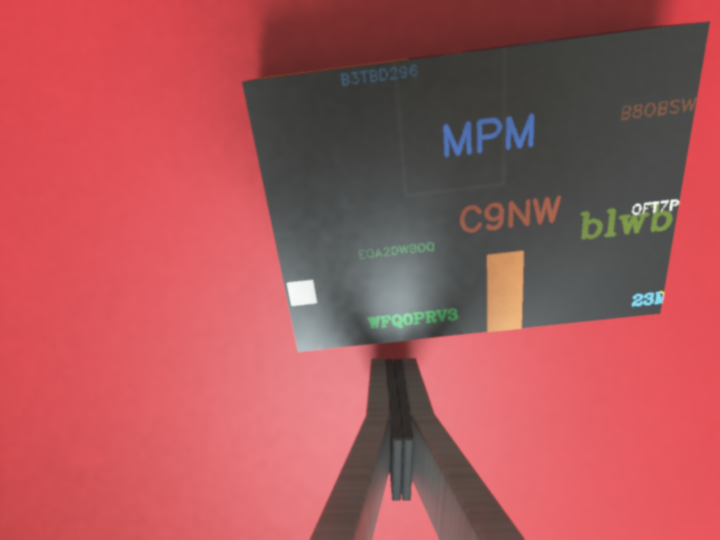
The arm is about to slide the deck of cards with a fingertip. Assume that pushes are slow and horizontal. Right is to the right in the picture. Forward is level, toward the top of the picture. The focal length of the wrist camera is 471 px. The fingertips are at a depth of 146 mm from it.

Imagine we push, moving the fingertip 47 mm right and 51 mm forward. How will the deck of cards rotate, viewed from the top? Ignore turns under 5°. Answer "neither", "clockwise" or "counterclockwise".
counterclockwise

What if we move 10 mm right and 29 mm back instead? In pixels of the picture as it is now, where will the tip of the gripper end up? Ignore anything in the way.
(419, 455)

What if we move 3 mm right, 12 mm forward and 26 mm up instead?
(415, 416)

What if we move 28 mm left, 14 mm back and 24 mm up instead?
(294, 484)
